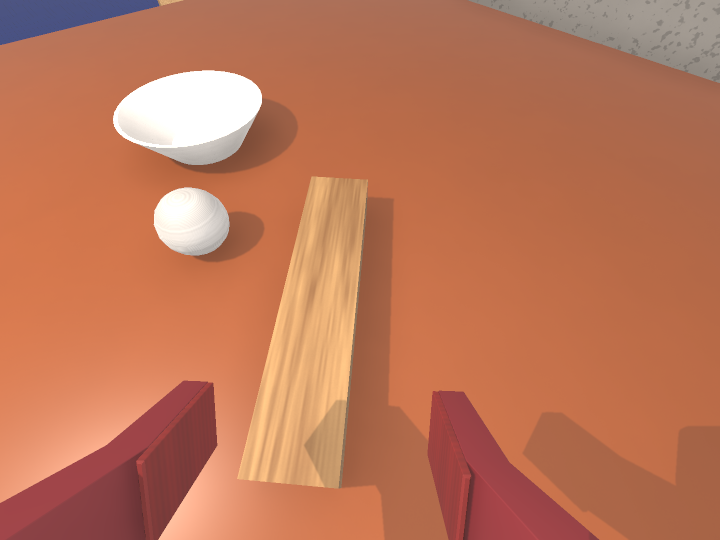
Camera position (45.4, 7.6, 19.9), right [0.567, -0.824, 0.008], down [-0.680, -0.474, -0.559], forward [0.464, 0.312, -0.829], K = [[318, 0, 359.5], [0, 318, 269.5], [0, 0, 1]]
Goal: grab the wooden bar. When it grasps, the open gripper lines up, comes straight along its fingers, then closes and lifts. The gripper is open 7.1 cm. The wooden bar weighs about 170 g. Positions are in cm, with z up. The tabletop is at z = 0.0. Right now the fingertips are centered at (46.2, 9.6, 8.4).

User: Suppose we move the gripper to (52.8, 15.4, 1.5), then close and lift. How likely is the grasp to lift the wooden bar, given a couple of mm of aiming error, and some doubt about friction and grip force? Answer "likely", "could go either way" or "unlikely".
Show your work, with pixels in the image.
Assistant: Open fingertips: (271, 291) and (378, 295)
Their height above the table: 1.5 cm
Way in: clear.
The fingers overlap it by 3.4 cm from their tips.
Width at the pads: 4.5 cm
Once gripped, the pads press on it head-on.
Weight: about 170 g
Center of mass: (323, 299)
The pads can hold that.
Answer: likely
